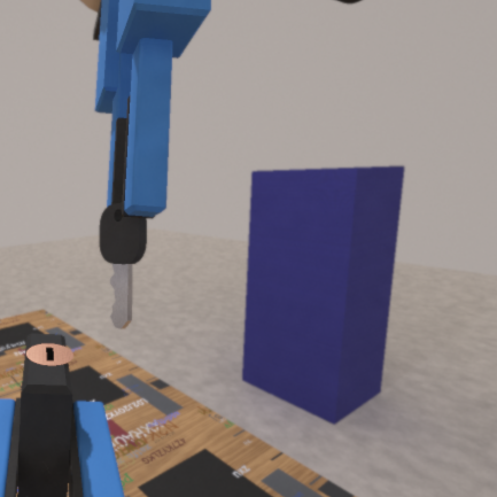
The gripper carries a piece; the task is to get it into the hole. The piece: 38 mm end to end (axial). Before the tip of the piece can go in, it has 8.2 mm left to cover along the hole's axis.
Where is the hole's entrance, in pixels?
(50, 354)
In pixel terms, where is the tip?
(120, 328)
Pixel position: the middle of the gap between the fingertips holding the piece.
(131, 221)
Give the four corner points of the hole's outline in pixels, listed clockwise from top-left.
(46, 347), (53, 347), (54, 361), (46, 360)
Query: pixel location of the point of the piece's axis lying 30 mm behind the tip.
(121, 230)
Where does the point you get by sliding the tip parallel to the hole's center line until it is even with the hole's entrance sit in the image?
(118, 353)
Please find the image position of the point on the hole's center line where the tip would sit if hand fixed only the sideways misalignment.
(51, 328)
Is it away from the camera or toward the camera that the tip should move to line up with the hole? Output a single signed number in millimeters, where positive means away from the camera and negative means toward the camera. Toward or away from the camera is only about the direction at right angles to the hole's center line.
-4.8
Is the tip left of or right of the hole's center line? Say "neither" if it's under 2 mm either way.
Right
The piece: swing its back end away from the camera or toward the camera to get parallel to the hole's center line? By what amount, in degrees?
Toward, 10°
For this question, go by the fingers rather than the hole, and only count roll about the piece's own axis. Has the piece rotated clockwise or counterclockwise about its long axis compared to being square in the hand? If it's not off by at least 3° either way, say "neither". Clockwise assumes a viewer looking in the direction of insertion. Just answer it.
Counterclockwise
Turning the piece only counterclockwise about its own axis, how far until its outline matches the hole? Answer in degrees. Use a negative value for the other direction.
-28
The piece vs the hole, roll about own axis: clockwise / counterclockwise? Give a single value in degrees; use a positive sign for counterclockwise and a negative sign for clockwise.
28
